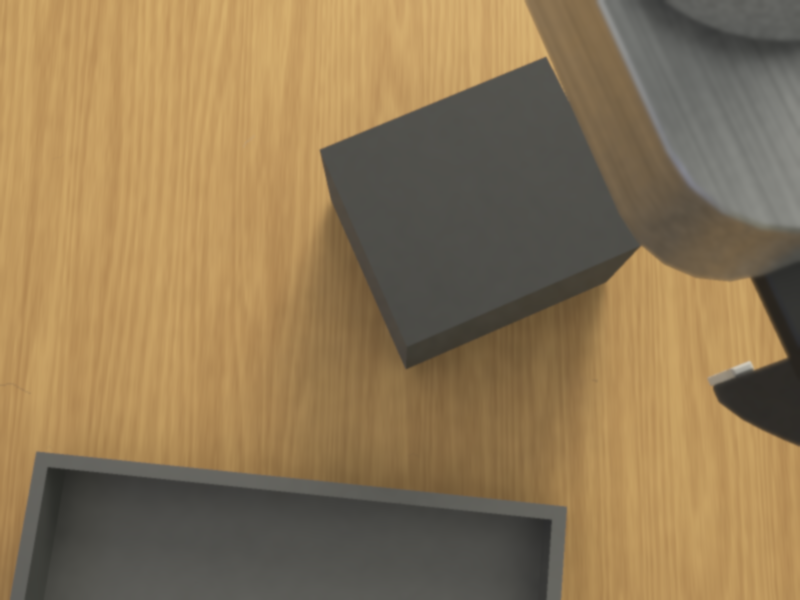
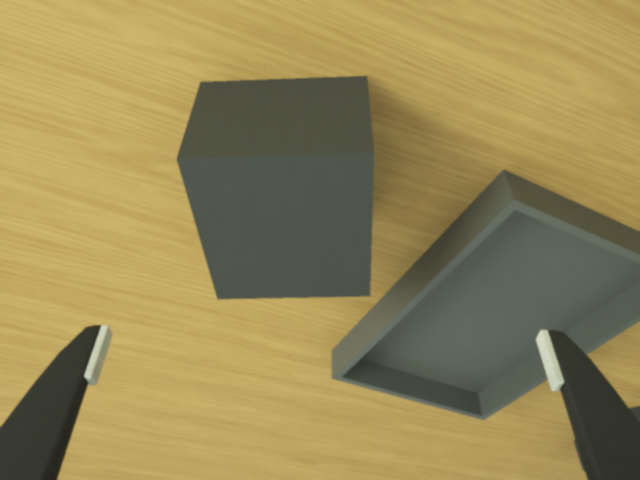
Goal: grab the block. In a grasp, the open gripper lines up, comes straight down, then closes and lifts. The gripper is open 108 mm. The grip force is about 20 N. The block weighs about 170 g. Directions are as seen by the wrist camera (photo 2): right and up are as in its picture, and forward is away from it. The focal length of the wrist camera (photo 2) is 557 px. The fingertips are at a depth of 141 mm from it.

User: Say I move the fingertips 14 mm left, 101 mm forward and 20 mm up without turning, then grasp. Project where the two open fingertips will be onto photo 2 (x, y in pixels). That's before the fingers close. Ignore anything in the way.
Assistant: (165, 245) and (414, 248)

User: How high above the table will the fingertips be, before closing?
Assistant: 15 mm

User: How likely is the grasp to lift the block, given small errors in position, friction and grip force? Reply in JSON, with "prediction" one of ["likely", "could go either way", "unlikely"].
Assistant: {"prediction": "could go either way"}
